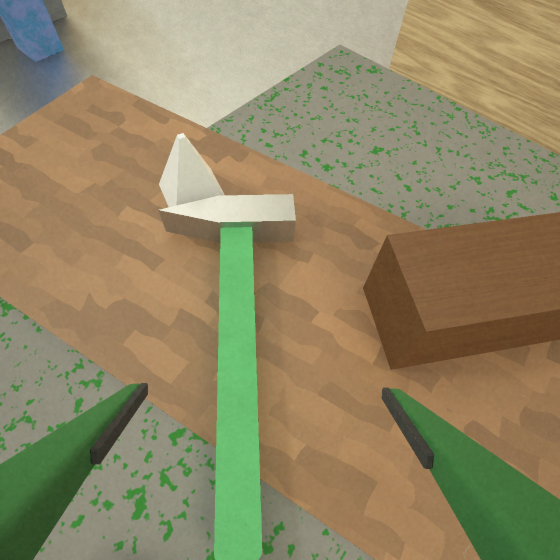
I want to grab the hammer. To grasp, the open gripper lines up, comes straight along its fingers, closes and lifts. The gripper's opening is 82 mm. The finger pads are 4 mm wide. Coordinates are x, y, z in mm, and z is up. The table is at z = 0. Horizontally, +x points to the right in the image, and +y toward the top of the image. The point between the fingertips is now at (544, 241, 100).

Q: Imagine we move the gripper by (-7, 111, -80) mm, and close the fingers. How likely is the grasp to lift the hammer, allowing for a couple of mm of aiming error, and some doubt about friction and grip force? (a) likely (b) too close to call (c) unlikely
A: b

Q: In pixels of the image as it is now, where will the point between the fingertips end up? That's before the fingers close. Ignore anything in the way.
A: (257, 255)

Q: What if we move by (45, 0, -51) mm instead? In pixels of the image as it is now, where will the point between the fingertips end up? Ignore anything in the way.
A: (361, 420)

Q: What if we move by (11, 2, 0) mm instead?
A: (296, 384)
